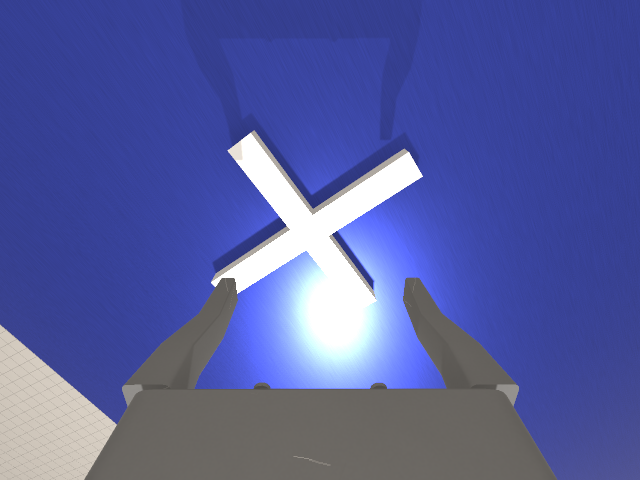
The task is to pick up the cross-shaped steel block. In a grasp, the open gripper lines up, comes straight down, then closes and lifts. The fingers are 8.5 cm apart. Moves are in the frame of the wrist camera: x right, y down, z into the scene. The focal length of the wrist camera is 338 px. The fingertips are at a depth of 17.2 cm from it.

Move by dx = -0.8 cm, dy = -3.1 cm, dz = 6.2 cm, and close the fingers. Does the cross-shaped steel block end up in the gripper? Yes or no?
No
